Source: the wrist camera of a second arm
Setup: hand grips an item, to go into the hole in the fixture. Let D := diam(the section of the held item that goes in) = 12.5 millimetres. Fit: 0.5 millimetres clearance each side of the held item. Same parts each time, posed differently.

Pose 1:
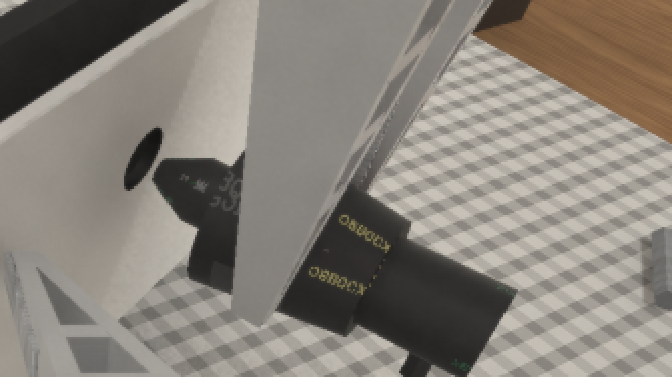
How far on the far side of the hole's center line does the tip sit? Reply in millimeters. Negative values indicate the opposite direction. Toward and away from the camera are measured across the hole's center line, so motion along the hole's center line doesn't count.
-5.0
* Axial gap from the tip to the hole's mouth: 5.5 mm

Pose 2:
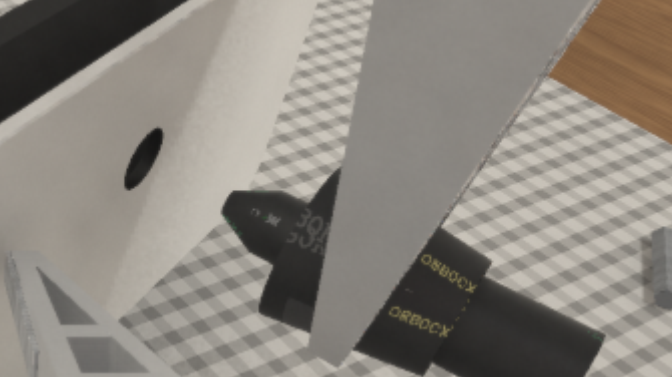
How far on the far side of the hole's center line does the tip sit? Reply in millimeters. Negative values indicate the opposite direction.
0.0
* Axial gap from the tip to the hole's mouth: 17.7 mm

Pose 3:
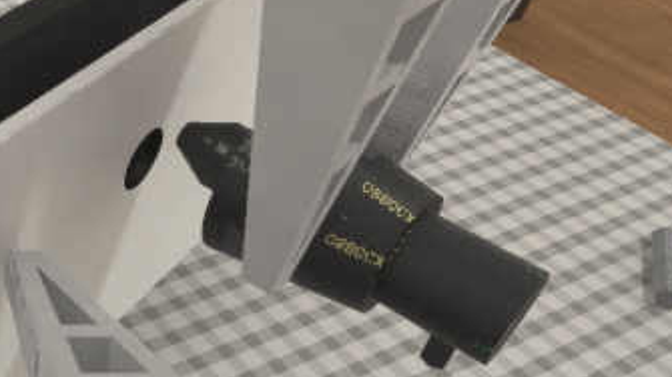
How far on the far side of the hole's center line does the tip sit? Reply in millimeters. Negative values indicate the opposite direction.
-9.1
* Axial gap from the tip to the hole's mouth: 7.4 mm

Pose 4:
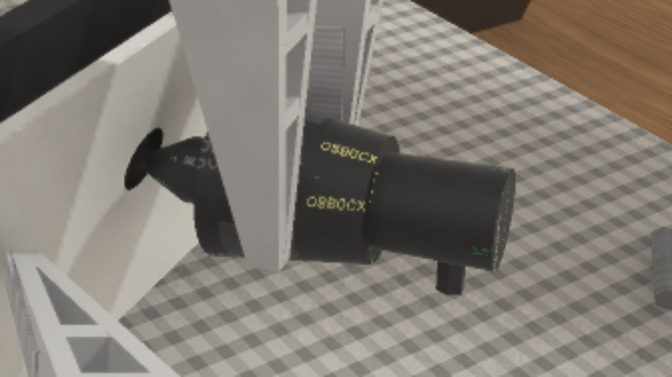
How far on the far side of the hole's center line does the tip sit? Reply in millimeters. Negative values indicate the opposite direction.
-0.1
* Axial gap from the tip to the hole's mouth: 2.1 mm

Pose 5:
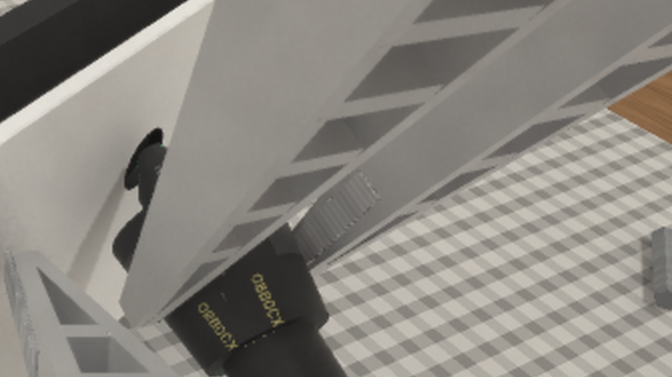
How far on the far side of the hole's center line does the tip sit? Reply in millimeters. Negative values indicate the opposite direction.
-6.5
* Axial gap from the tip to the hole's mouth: 2.6 mm

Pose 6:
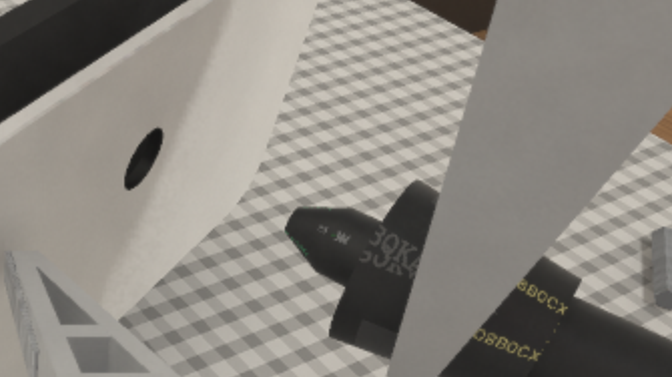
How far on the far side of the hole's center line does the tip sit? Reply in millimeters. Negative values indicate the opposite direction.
-2.0
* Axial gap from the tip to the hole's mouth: 29.0 mm
